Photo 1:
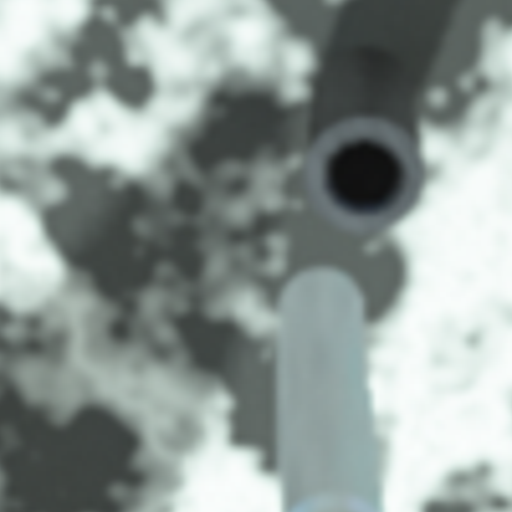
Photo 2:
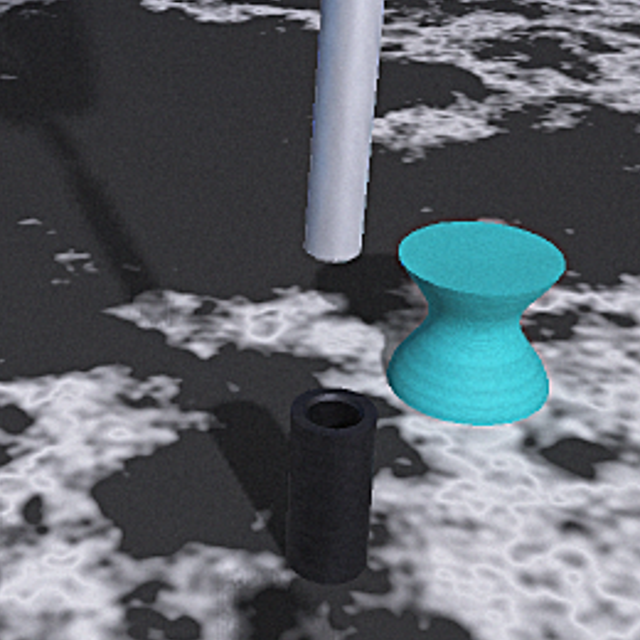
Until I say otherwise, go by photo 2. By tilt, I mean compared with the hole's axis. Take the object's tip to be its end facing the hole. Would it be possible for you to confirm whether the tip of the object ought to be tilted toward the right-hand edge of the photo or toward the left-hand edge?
It ought to be tilted toward the right-hand edge.
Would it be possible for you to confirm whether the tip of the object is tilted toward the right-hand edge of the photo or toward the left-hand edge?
It is tilted toward the left-hand edge.
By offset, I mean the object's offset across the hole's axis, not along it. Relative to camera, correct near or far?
Far
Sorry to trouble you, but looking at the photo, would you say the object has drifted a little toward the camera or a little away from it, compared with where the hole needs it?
toward
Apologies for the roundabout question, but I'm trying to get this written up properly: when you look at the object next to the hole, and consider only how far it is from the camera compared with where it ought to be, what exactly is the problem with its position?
It's too close to the camera
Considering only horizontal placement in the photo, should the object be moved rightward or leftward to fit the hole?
It should be moved rightward.
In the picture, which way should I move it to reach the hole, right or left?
right
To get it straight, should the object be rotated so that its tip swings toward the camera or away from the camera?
Away from the camera
